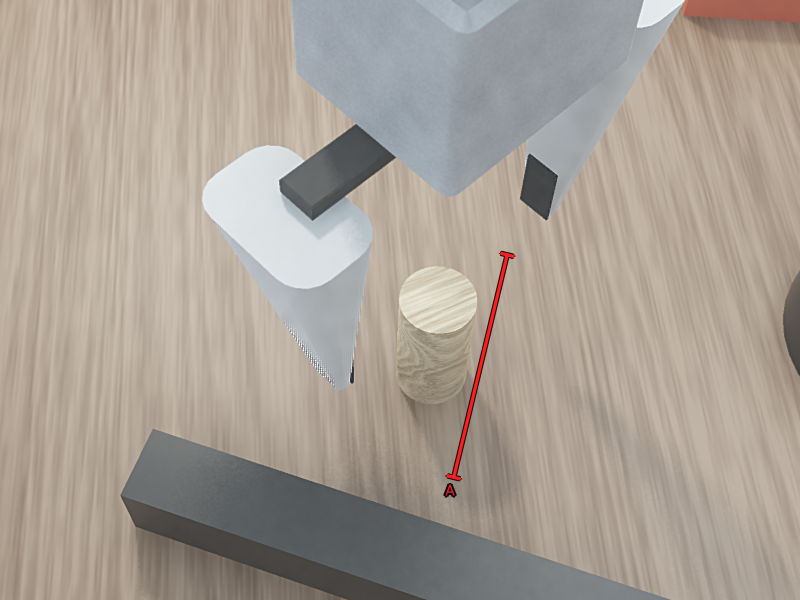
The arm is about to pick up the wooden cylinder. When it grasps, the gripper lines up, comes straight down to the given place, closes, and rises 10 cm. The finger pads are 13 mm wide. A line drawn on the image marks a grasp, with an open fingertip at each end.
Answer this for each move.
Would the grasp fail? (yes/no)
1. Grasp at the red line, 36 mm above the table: yes
